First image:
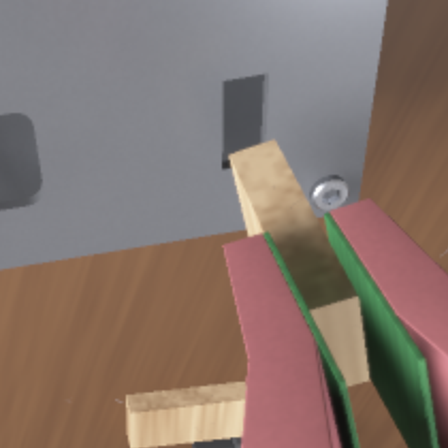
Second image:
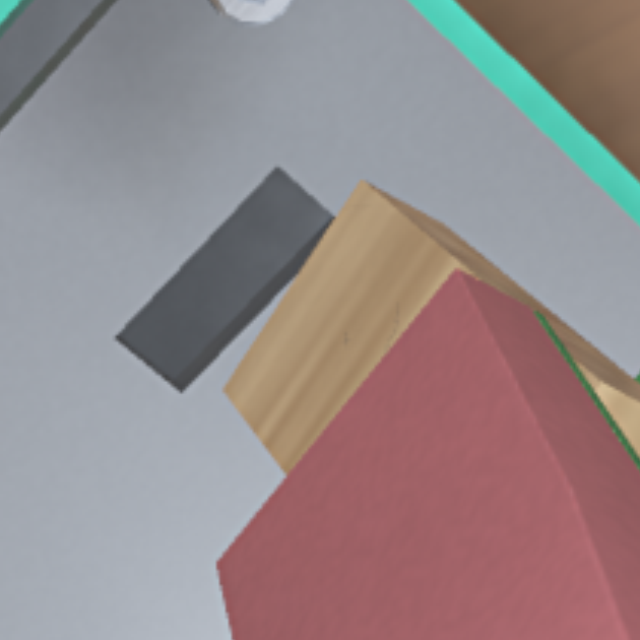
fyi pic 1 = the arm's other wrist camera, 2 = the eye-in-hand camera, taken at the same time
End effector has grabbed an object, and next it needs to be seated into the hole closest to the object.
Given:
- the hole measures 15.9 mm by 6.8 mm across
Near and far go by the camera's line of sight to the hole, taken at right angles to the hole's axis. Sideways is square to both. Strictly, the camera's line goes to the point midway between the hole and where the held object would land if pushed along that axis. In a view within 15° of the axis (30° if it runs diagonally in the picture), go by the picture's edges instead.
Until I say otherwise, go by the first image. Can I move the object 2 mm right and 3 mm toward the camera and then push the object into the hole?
No. Twist the object 12.0° clockwise, as seen from its tail end. Then make that move, and push it straight in.
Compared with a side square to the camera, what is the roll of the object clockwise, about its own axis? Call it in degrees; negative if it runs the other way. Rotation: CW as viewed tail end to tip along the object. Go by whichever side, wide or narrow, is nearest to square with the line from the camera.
9.7
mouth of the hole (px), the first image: [244, 123]
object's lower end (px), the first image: [260, 188]
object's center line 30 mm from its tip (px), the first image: [329, 332]
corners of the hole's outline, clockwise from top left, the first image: [223, 81], [269, 73], [264, 162], [222, 169]
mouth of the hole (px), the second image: [228, 282]
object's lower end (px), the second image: [331, 308]
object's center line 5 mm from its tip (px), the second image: [359, 336]
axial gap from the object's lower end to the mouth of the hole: 12 mm
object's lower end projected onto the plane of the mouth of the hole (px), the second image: [276, 246]
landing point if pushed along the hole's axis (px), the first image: [239, 145]
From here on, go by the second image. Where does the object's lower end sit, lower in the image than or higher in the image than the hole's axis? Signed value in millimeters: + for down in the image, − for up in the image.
-3
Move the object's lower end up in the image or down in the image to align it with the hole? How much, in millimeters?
down, 3 mm
